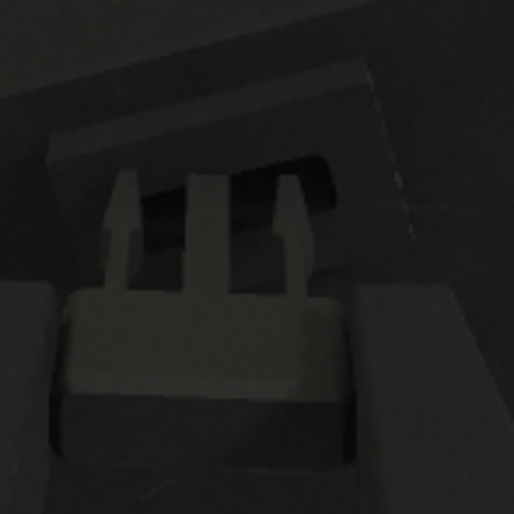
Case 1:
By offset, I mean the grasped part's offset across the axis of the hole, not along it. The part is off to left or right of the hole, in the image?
Left
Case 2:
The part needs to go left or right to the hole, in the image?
Right
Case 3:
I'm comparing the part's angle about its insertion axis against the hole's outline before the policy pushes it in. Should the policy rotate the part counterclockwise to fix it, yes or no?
Yes.
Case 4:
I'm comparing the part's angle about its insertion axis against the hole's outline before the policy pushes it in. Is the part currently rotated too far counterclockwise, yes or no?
No.
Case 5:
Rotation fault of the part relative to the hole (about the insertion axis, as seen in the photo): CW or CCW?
CW
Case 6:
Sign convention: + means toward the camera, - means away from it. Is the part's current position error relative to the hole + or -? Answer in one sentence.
The error is +.
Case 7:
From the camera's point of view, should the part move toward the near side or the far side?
Toward the far side.
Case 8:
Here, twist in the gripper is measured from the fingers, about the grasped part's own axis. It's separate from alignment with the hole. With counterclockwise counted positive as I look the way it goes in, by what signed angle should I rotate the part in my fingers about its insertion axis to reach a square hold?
2.2°
